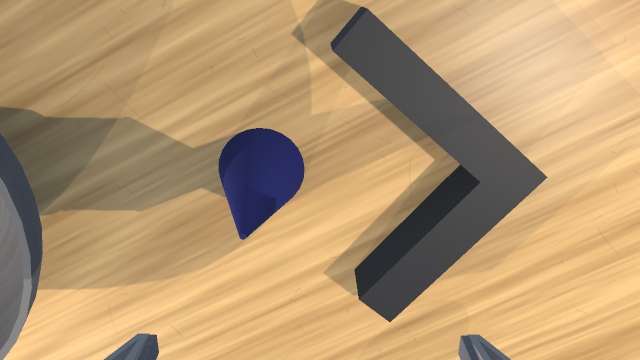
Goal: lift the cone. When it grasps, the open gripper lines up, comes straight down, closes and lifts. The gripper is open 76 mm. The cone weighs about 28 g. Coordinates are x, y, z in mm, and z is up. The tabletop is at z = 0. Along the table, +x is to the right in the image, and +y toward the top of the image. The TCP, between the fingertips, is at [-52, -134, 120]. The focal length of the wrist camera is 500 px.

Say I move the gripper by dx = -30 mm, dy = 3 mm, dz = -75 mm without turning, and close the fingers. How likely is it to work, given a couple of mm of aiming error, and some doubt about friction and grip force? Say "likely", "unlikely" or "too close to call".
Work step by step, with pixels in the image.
Open fingertips: [136, 208] and [332, 209]
Their height above the table: 45 mm
Way in: clear.
The fingers overlap it by 24 mm from their tips.
Width at the pads: 15 mm
Once gripped, the pads press on it about 15° from head-on.
Weight: about 28 g
Center of mass: [257, 183], 0 mm horizontally from the middle of where it's gripped
The pads can hold that.
Answer: likely
